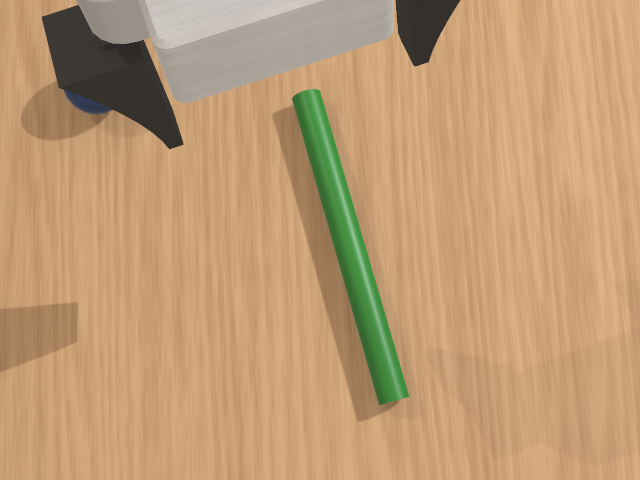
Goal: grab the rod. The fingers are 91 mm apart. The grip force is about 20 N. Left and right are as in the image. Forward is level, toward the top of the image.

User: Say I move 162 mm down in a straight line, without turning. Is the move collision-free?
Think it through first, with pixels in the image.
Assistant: Path of the gripper's tip: (293, 89) to (303, 196)
Height above the table: 155 mm to -6 mm
After 154 mm, a finger hits the table at (214, 212).
Answer: No
